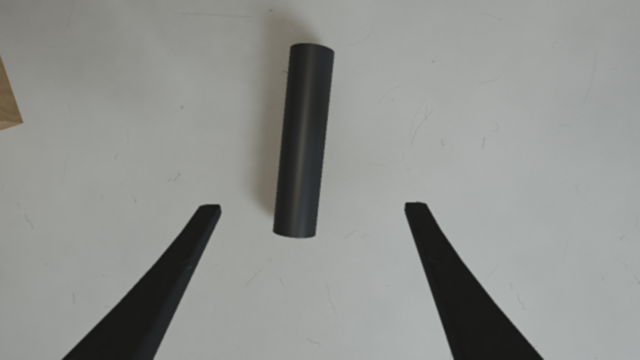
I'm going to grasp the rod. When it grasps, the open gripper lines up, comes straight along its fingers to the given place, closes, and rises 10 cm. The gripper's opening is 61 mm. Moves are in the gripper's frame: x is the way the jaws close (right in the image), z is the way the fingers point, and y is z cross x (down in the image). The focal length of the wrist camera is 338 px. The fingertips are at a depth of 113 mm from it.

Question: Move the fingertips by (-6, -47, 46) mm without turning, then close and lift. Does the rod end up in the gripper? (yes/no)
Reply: no
